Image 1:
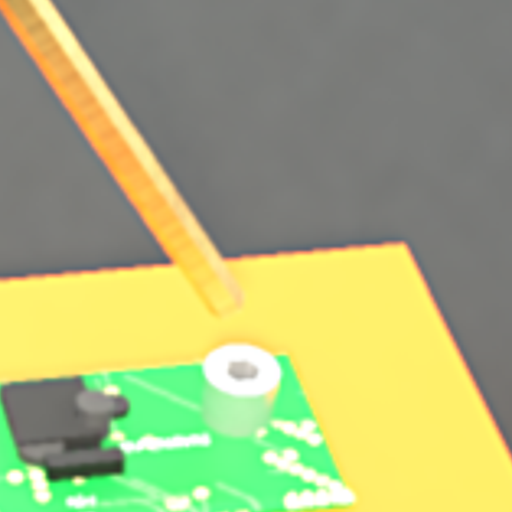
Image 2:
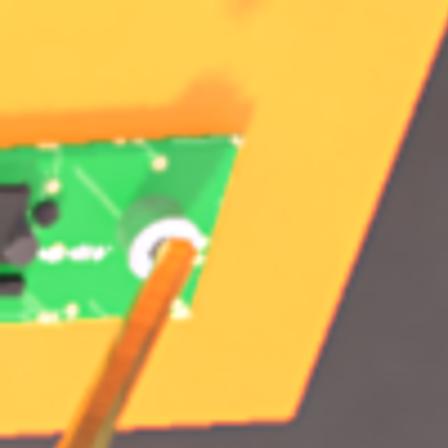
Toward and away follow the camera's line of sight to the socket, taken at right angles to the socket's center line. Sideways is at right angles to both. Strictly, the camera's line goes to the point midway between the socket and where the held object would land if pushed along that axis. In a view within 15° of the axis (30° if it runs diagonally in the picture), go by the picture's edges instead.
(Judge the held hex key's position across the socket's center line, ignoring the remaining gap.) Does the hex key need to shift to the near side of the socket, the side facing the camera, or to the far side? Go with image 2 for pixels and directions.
far
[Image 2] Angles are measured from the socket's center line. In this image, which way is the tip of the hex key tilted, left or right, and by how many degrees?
Right, 26 degrees
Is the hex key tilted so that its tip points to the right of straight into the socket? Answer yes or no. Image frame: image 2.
yes
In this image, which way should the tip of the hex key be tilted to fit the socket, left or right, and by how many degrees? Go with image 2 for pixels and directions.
Left, 26 degrees
